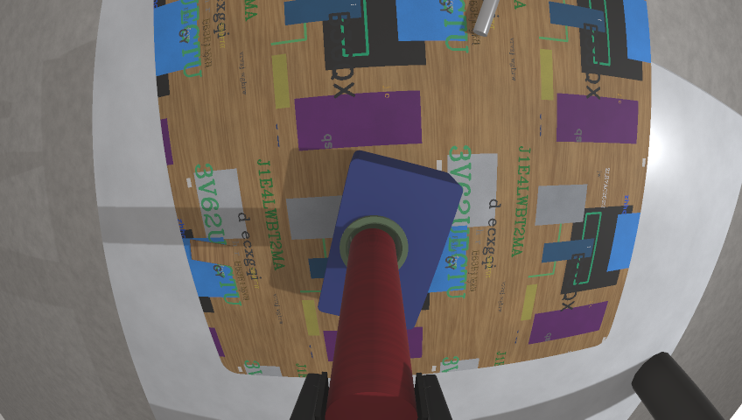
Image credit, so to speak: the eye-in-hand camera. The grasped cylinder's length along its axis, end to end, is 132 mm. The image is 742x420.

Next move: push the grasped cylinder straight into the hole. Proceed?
Yes. It's lined up and straight, so guide it straight in.
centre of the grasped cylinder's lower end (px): [372, 249]
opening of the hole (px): [373, 249]
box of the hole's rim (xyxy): [347, 224, 400, 272]
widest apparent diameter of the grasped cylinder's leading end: 46 px
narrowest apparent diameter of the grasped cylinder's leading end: 41 px
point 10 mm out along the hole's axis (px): [373, 255]
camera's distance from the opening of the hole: 22.2 cm
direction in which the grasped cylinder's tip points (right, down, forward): [0.01, -0.31, 0.95]
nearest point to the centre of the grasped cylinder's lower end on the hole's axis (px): [373, 249]
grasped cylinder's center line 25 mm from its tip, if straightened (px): [372, 267]
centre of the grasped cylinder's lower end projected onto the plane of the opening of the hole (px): [372, 249]
